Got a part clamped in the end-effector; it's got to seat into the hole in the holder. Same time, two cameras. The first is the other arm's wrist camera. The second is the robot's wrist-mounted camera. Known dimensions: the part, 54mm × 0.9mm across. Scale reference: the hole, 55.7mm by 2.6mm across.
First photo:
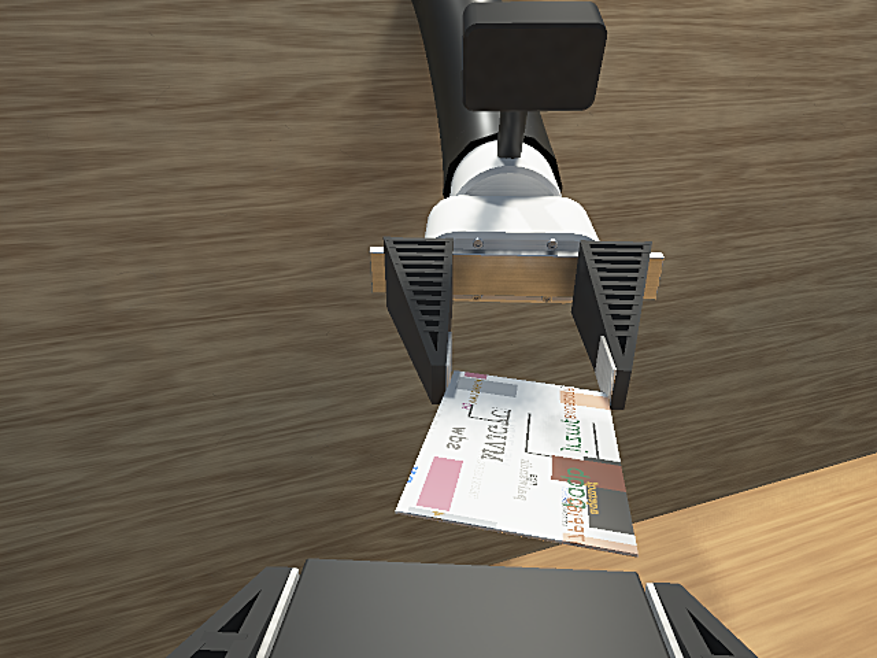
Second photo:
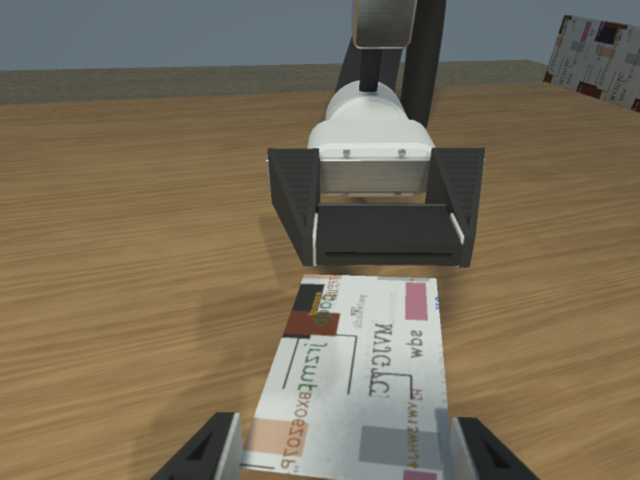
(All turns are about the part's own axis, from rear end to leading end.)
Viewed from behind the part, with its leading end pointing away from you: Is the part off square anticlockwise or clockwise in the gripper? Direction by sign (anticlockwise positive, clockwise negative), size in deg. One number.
3.9
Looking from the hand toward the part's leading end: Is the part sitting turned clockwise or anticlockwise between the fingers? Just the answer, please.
Anticlockwise
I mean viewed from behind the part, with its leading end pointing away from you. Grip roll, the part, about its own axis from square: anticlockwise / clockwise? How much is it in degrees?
Anticlockwise, 3.9 degrees
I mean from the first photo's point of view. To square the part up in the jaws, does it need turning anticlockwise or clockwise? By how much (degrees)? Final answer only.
Anticlockwise, 3.9 degrees
